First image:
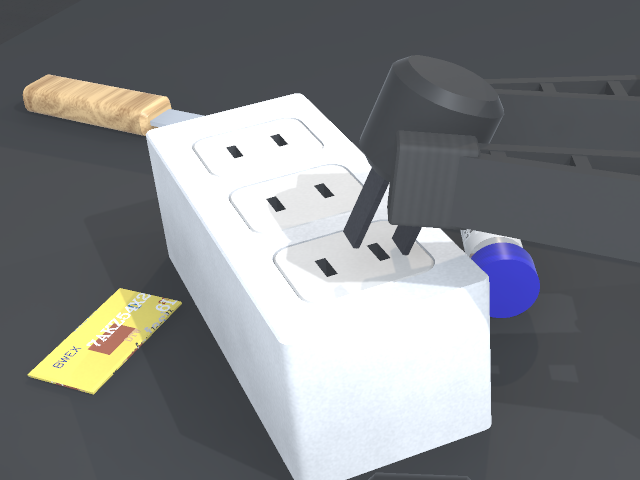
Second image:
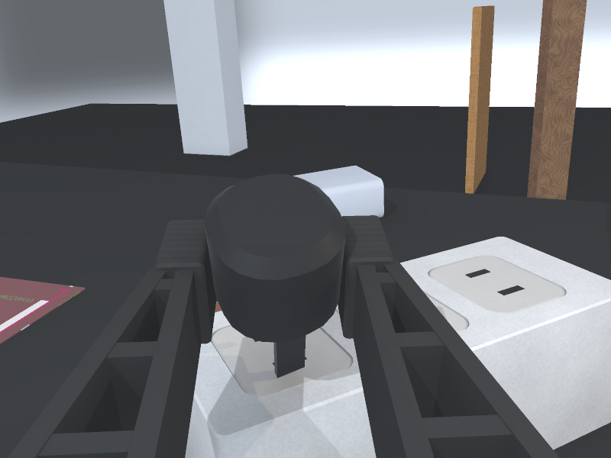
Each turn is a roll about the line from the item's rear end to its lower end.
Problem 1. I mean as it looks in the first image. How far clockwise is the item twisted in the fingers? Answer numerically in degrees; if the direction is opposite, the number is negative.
-22
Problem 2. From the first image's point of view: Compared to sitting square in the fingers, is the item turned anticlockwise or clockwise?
Anticlockwise
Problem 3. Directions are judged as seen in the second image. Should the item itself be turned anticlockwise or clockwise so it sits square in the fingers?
Clockwise
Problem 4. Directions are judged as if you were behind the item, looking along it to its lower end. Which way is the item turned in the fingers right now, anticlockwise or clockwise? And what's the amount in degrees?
22 degrees anticlockwise
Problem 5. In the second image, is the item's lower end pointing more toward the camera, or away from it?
Away
